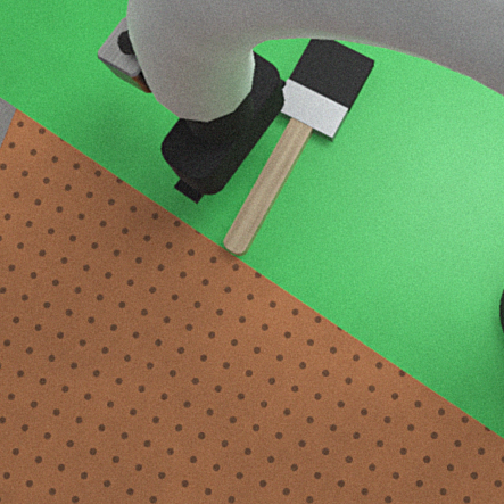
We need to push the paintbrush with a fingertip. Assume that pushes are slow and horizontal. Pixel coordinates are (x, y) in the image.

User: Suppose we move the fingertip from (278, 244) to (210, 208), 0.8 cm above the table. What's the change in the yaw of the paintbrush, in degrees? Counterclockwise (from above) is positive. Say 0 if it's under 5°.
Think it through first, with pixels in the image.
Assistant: In the image, it goes mostly left.
The center of mass is at (302, 124).
The push's line passes below the center of mass.
Pushing left, below the center of mass, turns it clockwise.
Answer: -20
